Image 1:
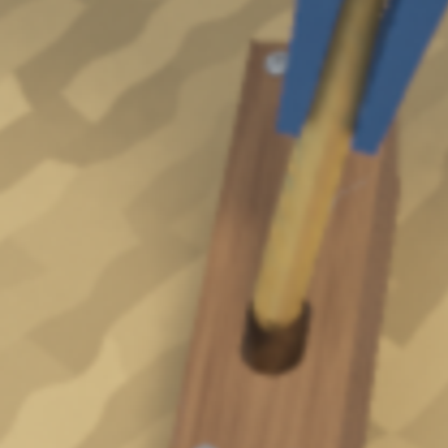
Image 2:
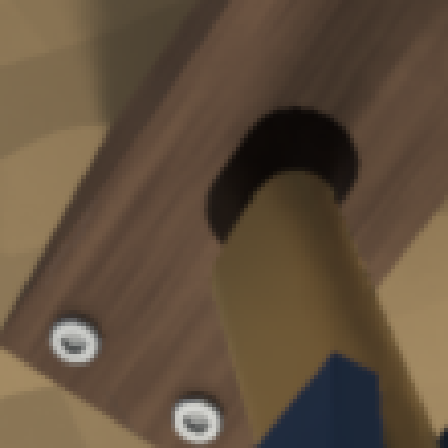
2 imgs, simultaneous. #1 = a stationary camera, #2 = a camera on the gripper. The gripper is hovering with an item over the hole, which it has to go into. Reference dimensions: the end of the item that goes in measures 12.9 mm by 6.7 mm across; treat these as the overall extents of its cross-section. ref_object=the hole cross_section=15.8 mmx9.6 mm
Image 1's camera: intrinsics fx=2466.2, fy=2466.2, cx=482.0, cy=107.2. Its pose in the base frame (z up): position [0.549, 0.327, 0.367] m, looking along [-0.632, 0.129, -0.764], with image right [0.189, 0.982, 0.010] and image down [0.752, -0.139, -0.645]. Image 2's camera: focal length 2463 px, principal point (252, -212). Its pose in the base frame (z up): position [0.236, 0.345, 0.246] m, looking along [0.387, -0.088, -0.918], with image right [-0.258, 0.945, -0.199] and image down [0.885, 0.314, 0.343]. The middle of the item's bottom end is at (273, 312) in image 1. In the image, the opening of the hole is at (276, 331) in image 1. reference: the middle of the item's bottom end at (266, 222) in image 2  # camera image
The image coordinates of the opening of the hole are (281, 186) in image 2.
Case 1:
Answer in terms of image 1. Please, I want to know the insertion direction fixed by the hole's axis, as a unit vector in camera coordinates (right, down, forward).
[-0.01, 0.64, 0.76]

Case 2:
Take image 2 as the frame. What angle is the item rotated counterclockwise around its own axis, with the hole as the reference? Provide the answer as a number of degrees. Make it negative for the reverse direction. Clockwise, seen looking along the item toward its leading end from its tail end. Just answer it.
0

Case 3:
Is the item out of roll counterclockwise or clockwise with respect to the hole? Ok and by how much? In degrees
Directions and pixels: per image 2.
0°

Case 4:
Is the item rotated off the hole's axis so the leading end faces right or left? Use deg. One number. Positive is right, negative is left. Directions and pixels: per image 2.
-16

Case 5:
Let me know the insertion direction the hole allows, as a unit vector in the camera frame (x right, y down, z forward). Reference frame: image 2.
[0.20, -0.34, 0.92]

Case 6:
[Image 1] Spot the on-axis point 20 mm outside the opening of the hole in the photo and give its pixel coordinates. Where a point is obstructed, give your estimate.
(268, 248)

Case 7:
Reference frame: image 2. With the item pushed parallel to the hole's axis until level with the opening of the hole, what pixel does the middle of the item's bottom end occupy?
(278, 190)

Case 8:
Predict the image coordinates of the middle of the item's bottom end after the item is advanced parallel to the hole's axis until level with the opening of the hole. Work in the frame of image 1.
(275, 333)

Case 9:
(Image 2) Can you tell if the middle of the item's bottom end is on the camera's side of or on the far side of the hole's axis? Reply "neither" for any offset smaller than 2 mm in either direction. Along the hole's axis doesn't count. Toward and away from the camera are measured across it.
neither

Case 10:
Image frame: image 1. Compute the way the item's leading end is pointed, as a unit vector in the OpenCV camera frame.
[-0.26, 0.79, 0.56]

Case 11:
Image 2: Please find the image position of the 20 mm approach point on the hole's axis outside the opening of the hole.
(230, 319)

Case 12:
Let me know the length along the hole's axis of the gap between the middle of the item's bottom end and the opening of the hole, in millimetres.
5.2 mm

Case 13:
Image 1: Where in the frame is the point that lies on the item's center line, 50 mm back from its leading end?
(353, 31)

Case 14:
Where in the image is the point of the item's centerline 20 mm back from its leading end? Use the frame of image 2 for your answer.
(306, 337)

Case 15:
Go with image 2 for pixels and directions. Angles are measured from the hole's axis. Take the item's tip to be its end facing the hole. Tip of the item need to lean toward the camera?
Yes

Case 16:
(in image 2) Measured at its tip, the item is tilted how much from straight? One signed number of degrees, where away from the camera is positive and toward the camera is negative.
+12°
